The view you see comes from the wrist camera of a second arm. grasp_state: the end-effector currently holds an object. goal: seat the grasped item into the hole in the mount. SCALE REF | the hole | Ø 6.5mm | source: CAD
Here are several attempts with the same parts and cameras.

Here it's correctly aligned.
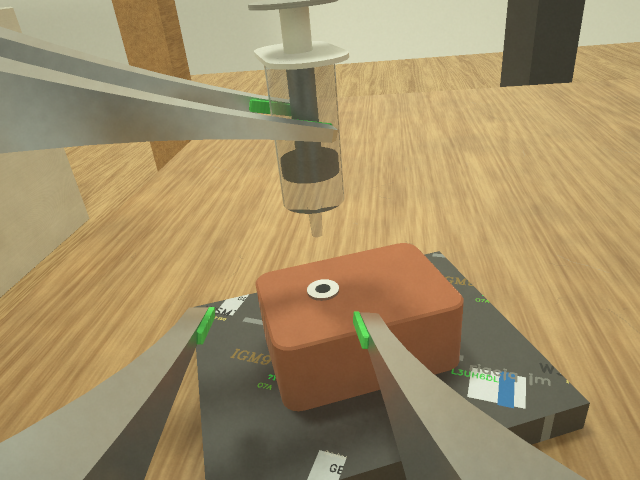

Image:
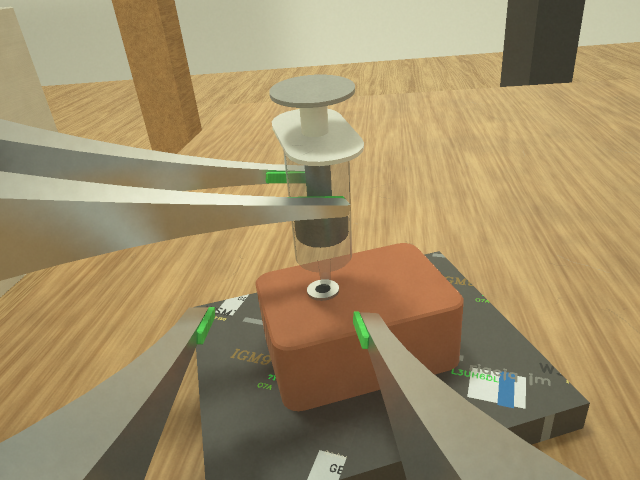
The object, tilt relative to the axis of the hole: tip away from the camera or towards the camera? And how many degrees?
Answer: away, 6.1°

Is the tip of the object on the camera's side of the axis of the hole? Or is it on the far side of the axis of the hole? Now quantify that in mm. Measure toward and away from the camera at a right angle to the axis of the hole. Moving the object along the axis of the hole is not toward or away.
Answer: far side, 3.5 mm

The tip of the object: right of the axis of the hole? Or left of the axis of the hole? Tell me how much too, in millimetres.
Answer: right, 1.4 mm

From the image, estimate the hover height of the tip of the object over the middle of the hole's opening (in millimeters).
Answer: 0.4 mm

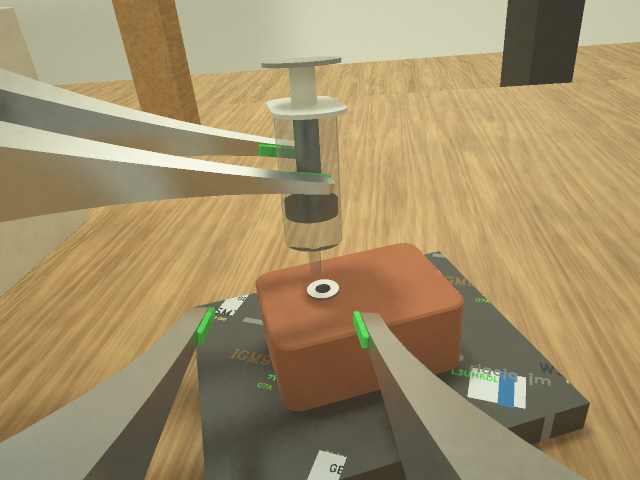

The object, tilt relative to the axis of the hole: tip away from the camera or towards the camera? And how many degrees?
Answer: towards, 5.8°

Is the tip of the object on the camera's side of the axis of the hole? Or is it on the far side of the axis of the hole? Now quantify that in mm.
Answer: far side, 2.1 mm

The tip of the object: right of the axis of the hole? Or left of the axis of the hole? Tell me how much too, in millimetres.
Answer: left, 2.2 mm

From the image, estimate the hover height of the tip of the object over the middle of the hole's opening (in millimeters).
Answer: 6.8 mm

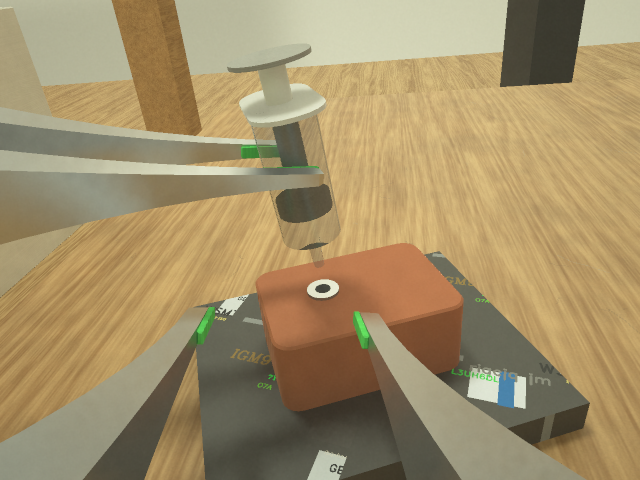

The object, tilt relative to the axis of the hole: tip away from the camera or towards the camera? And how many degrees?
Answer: away, 1.0°

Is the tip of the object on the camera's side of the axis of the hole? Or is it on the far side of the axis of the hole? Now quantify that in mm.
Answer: far side, 1.3 mm

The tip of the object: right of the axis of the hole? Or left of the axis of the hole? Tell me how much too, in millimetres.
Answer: left, 0.5 mm

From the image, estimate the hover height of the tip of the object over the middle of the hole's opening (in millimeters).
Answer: 11.0 mm

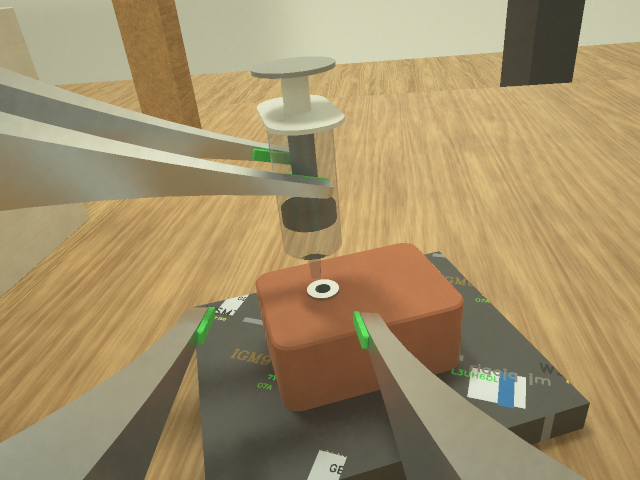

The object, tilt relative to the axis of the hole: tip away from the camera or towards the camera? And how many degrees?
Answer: 0.0°

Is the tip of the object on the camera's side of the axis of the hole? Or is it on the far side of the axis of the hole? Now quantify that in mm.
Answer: camera's side, 0.4 mm

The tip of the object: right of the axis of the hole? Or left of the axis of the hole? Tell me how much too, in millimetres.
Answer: left, 2.2 mm

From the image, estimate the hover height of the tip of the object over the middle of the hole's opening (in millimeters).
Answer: 6.9 mm

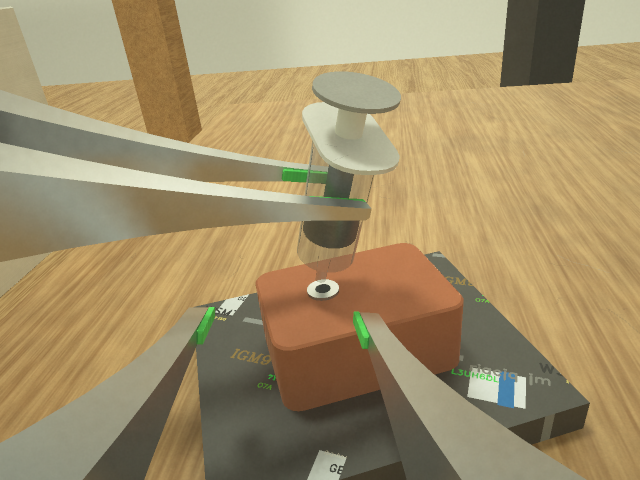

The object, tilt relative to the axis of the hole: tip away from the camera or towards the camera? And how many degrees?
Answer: away, 10.9°

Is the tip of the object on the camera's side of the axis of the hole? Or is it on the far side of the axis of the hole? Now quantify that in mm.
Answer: far side, 2.4 mm

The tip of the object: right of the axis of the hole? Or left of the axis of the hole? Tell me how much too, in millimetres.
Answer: left, 0.6 mm

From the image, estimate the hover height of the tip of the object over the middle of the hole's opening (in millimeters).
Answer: 3.1 mm

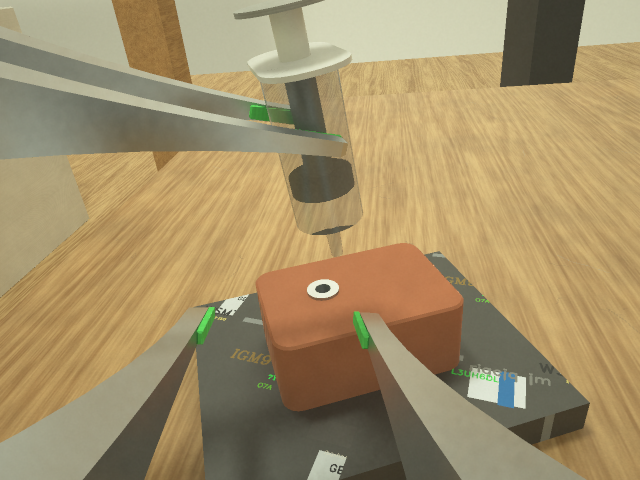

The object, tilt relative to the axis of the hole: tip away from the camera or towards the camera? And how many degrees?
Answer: away, 1.1°

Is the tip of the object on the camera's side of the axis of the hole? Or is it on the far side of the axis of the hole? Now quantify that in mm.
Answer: camera's side, 18.0 mm

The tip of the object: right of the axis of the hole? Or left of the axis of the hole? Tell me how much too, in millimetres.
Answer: right, 6.8 mm

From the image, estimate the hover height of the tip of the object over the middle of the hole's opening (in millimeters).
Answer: 27.1 mm

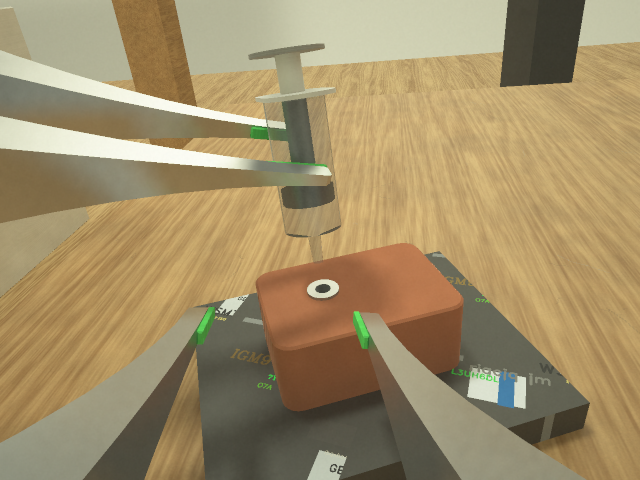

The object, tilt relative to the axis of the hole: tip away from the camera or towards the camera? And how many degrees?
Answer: towards, 10.5°

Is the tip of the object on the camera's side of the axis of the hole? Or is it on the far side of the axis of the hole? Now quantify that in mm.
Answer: far side, 4.8 mm

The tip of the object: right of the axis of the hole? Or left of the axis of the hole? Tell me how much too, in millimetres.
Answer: left, 0.8 mm

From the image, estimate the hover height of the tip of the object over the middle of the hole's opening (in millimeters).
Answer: 10.3 mm
